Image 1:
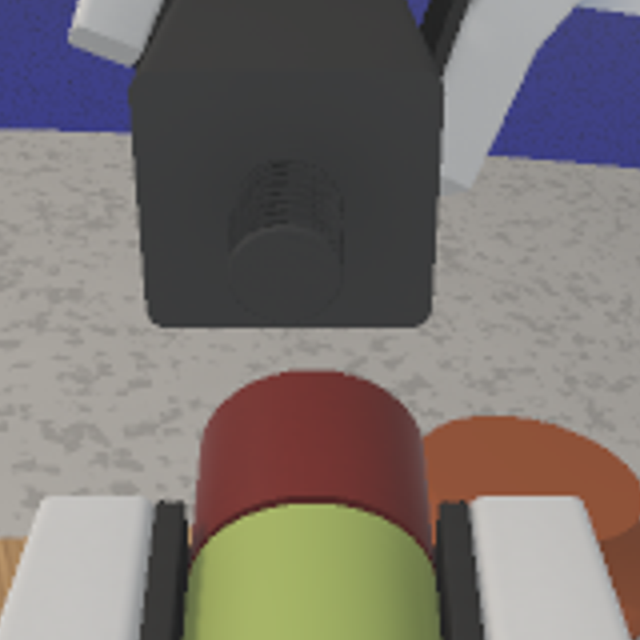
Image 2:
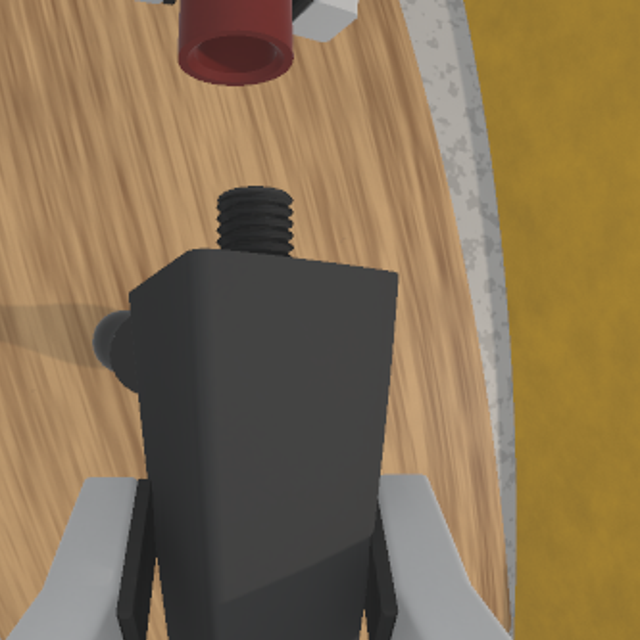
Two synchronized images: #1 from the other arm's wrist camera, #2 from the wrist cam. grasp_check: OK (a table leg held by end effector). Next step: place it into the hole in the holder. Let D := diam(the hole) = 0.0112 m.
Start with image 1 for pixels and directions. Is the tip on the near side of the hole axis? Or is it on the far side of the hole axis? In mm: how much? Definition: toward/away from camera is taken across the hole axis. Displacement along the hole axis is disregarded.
1.1 mm to the near side
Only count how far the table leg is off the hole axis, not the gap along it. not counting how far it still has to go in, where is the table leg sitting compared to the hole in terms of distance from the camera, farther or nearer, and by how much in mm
nearer, 1.1 mm
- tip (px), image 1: [285, 277]
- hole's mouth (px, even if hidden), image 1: [312, 458]
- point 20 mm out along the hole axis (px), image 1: [312, 297]
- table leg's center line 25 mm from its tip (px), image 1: [289, 134]
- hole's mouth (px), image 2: [235, 60]
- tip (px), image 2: [254, 197]
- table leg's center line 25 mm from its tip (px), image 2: [256, 387]
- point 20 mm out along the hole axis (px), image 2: [235, 188]
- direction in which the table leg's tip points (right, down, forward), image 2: [-0.01, -1.00, -0.09]
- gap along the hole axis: 21.4 mm
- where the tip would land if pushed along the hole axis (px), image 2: [253, 59]
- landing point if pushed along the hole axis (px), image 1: [281, 446]
